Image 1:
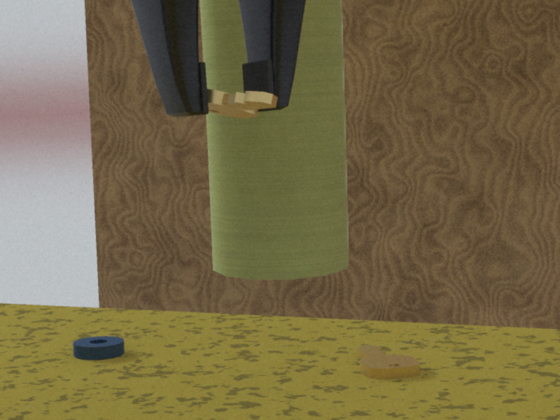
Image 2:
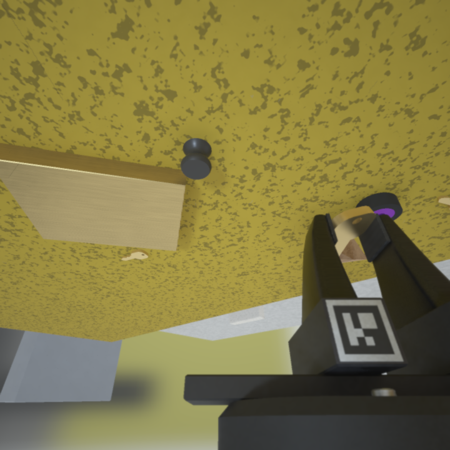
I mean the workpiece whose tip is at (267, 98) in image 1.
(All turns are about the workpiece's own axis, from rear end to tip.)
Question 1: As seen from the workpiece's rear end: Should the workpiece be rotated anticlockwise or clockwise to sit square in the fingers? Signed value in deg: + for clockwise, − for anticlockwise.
16
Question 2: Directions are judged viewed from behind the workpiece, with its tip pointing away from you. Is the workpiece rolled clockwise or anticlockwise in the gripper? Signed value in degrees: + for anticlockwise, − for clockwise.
16
